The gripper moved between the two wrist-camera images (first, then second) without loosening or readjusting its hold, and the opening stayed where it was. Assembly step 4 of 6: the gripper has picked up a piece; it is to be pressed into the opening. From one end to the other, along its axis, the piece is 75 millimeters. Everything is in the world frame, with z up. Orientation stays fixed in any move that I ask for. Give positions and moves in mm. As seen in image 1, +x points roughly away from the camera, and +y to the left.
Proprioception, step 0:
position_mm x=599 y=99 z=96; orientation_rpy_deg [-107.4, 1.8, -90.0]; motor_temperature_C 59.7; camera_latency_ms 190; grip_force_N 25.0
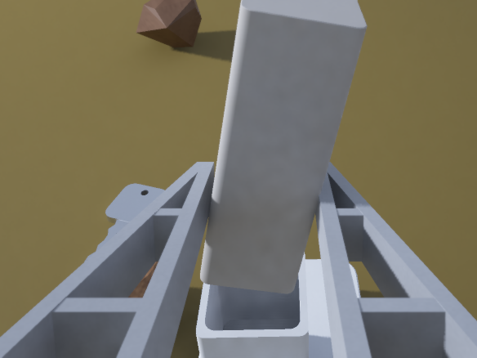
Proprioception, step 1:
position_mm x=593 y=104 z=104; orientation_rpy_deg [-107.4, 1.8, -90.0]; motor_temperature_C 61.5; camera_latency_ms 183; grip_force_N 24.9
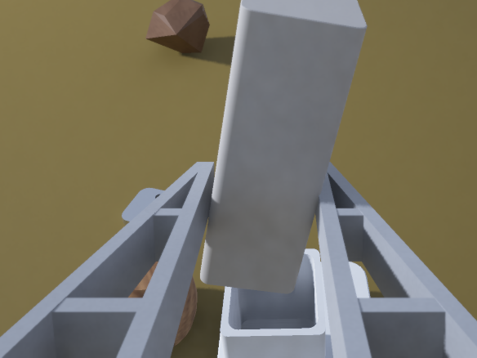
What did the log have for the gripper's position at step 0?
x=599 y=99 z=96

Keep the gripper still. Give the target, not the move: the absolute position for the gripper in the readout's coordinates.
x=593 y=104 z=104
